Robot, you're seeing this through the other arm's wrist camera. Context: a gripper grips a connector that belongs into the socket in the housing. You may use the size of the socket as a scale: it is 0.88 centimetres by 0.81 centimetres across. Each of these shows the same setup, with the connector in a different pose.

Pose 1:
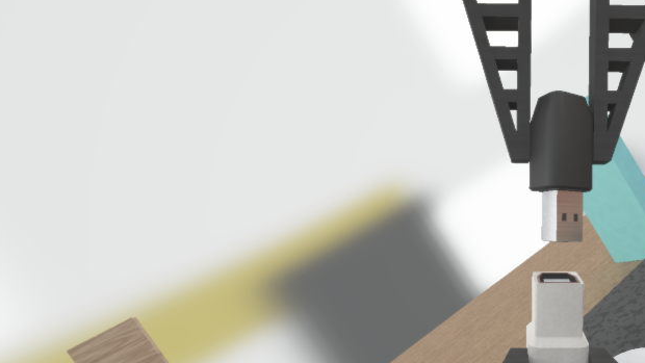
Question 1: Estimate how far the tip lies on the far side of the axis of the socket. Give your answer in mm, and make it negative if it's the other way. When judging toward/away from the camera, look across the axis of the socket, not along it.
-2.0

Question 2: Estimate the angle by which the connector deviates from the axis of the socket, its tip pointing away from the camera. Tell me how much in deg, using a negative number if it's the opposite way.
-7

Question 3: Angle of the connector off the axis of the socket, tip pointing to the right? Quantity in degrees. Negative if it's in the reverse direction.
0

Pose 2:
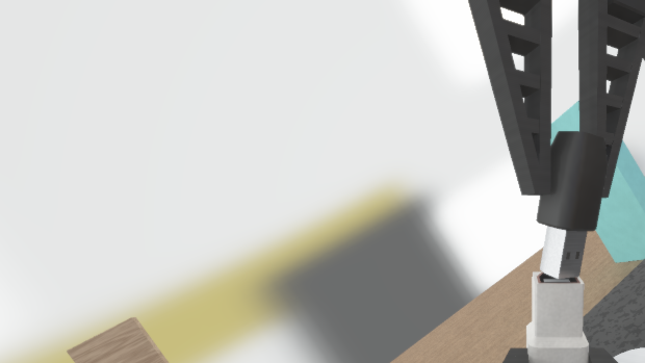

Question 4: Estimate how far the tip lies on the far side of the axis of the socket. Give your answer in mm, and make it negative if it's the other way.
+0.2

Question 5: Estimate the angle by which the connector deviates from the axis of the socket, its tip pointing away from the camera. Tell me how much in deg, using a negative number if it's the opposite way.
-1

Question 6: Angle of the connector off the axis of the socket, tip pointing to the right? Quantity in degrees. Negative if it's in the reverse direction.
-8

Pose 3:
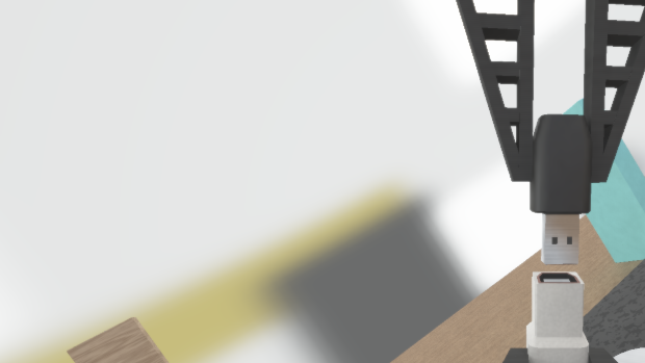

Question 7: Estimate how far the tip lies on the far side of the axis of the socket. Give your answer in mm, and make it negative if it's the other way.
-1.6

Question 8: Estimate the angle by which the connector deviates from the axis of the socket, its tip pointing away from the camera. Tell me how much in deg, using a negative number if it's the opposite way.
-2

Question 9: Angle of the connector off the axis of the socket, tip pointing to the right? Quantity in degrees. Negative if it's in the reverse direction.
0

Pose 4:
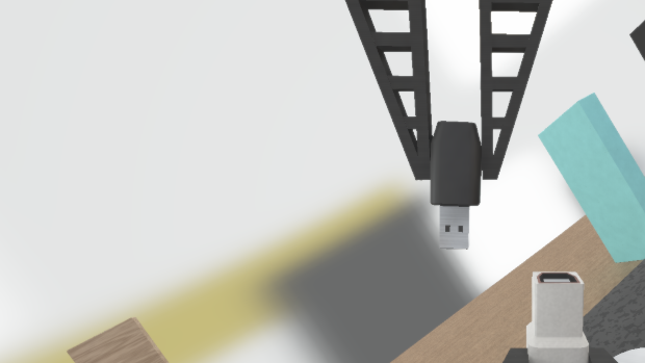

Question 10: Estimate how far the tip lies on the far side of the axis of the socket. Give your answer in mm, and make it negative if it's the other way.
+14.0

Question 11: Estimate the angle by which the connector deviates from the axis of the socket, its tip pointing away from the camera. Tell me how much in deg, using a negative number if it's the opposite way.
0

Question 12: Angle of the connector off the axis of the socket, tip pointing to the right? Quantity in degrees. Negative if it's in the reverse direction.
-2

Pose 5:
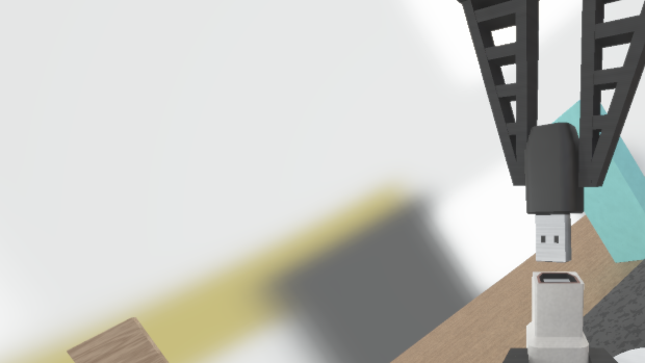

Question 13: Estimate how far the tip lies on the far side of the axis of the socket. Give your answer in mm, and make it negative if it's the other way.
+3.7

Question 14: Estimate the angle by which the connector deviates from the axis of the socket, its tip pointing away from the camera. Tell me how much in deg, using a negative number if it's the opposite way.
-6

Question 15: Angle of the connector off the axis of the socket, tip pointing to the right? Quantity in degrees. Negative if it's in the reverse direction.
+2

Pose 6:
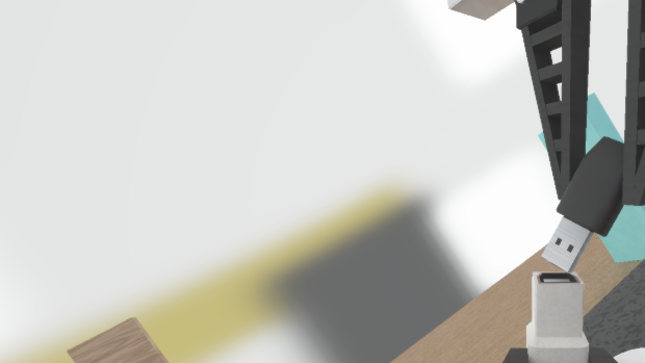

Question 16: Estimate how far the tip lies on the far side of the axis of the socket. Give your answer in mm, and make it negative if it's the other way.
+4.6

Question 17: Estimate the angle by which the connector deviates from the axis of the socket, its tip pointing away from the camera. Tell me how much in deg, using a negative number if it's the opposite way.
-6

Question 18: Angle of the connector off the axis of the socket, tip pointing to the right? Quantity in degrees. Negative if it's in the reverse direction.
-27

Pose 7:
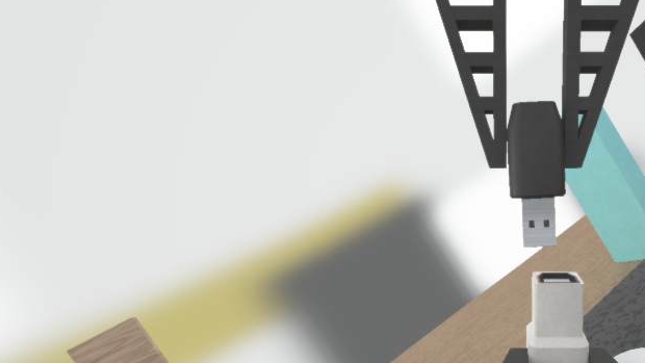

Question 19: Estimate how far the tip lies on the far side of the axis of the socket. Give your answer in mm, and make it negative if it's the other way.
+1.4

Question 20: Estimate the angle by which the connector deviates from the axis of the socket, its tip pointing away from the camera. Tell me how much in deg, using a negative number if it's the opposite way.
-2

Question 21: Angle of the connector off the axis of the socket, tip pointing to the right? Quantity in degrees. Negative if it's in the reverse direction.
+3

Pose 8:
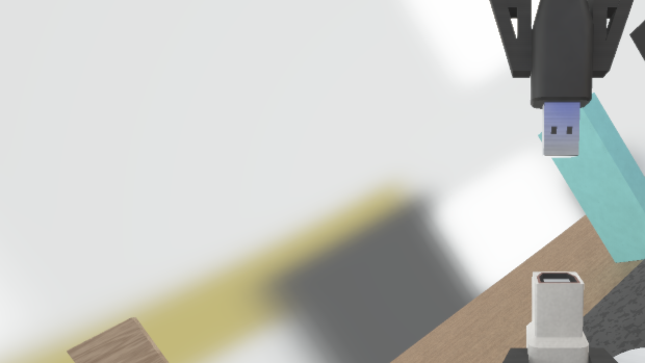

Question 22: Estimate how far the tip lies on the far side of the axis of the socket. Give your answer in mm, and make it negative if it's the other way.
0.0

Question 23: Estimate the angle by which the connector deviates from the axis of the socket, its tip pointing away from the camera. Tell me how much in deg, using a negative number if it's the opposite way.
0

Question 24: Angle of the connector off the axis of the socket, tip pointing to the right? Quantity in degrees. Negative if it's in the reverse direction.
0
